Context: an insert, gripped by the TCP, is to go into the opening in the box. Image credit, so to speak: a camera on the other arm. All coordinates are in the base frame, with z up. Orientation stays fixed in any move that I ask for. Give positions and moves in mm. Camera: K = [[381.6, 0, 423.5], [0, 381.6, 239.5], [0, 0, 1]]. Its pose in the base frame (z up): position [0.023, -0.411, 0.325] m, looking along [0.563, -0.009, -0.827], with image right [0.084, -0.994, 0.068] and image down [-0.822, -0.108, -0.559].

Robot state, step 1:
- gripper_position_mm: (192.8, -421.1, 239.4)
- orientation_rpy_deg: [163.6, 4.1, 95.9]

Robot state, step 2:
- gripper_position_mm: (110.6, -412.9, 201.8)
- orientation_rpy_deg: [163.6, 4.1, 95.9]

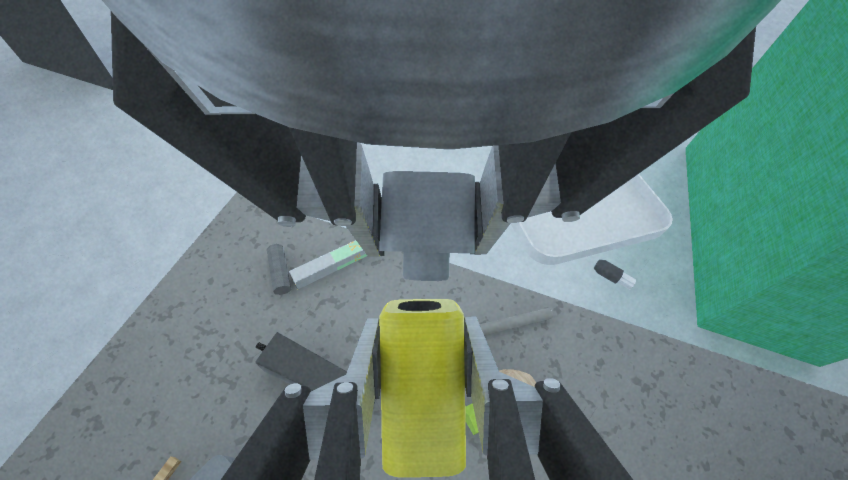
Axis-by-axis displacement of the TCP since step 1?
(-82.2, 8.2, -37.6)
